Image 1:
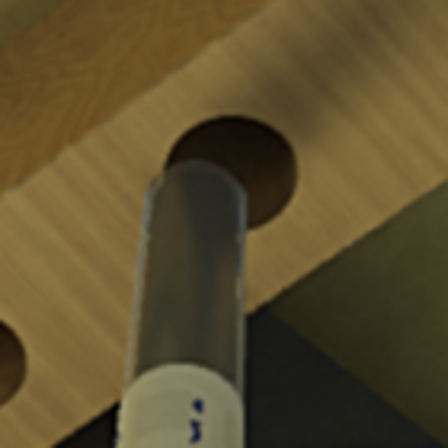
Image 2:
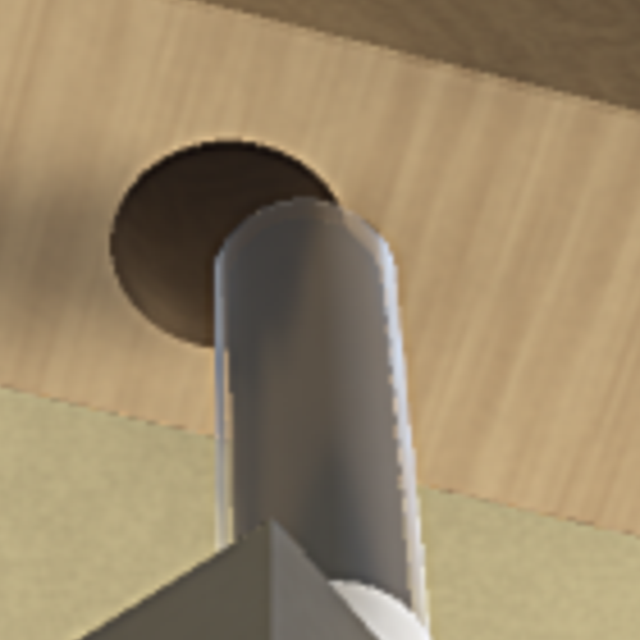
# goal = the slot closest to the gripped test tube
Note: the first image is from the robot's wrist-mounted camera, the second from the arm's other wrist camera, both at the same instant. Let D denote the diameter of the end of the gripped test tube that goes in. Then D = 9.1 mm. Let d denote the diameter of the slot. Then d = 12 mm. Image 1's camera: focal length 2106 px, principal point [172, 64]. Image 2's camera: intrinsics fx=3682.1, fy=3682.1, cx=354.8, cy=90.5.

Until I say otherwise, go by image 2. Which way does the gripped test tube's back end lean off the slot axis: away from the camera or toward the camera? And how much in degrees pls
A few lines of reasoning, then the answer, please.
If it were straight, the gripped test tube would be seen about 29° from end-on
It's seen about 32° from end-on
Its back end leans 32 - 29 = 3° away from the camera, so its leading end points toward the camera
=> away, 3 deg
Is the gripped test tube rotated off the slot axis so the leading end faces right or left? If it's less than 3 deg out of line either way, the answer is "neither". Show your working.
Leading end at [304, 269]
20 mm back along its center line: [316, 500]
If it were straight, that would be at [303, 483]
The difference has a component of 13.6 px right
At about 22.1 px/mm, that's 13.6 / 22.1 = 0.6 mm
Its back end leans asin(0.6 / 20) = 2° that way, so its leading end points left
=> neither
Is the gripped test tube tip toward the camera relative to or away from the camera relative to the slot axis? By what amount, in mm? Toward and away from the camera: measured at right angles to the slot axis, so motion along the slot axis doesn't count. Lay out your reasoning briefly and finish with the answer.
Image 2: leading end at [304, 269], slot at [229, 246]
Image 1: leading end at [196, 200], slot at [230, 175]
Let g be the gap along the axis, d the offset away from image 2's camera, and s the offset to the right in image 2
s ≈ 3.7 mm
In image 2 it looks 1.0 mm out along the axis: 0.48 g + 0.88 d - 0.02 s = 1.0
In image 1 it looks 2.0 mm out along the axis: 0.49 g - 0.58 d + 0.65 s = 2.0
Solving: g = 0.4 mm, d = 1.0 mm
=> away, 1.0 mm
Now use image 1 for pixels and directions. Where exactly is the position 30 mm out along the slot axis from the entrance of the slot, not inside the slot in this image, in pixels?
[245, 370]
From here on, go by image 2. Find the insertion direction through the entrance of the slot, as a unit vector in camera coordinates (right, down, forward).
[-0.01, -0.44, 0.90]
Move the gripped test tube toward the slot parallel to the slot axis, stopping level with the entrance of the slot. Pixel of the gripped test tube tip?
[304, 265]
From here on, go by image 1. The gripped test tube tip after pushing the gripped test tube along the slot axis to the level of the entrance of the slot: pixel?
[195, 198]
